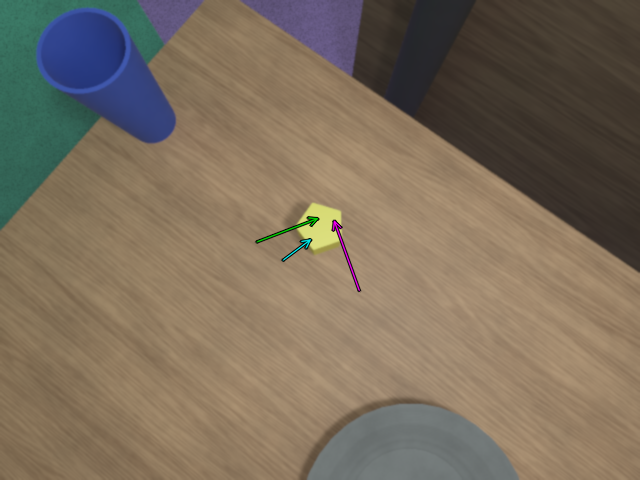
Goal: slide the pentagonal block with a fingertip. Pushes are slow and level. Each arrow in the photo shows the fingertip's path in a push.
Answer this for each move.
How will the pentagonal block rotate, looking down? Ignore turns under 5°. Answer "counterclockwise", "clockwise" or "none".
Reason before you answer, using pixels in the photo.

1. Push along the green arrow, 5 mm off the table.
Center of mass: (320, 230)
Path: (257, 241) to (317, 218)
Looking along the push, its line passes 15 mm left of the center of mass.
Pushing on the left turns it clockwise.
Answer: clockwise
